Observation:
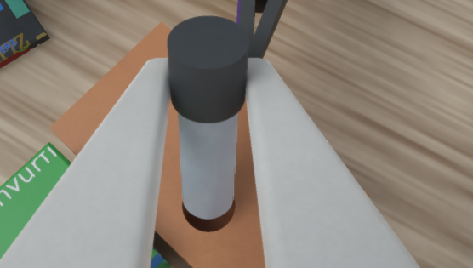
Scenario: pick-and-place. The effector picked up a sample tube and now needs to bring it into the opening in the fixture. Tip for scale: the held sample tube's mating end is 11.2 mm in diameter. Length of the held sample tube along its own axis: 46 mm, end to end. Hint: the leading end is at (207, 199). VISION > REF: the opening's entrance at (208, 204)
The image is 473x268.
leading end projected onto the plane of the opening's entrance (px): (208, 200)
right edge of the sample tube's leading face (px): (230, 199)
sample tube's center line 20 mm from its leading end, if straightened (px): (205, 180)
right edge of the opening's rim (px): (235, 204)
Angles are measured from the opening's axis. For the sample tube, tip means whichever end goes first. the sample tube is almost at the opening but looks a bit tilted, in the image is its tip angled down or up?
its tip is angled down.
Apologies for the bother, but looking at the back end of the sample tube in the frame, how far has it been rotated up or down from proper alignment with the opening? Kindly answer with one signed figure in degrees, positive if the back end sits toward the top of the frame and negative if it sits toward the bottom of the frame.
+24°
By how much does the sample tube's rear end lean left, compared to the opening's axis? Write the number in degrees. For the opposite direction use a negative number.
-1
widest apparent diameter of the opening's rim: 54 px
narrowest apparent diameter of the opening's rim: 53 px
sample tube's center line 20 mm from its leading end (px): (208, 140)
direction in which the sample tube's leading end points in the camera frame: [-0.01, 0.72, 0.70]
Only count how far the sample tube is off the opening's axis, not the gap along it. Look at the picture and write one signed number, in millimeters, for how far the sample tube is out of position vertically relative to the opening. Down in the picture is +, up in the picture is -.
-0.9 mm
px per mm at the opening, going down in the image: 4.6
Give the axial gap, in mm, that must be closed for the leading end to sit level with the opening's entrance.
Hard to tell when looking along the axis: roughly 0 to 10 mm. A look from the side would settle it.
